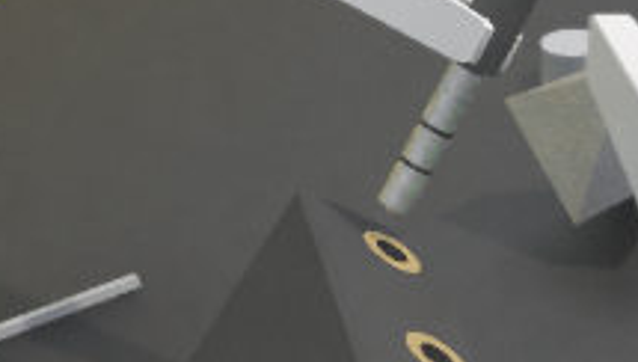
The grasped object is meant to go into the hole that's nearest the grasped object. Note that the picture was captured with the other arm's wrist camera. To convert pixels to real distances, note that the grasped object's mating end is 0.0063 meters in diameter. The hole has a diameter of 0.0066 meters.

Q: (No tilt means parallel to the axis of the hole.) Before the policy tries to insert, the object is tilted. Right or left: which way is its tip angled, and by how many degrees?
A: Right, 5 degrees
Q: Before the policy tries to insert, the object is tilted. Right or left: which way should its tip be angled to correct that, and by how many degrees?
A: Left, 5 degrees
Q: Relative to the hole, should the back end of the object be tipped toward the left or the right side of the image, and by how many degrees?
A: Toward the right side, 5 degrees
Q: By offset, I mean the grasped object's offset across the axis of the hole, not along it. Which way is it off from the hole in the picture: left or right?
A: Left
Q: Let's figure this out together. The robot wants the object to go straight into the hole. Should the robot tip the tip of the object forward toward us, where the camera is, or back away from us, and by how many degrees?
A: Back away from us, 5 degrees.
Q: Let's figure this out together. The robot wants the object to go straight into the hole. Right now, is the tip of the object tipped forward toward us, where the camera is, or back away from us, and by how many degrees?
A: Forward toward us, 5 degrees.
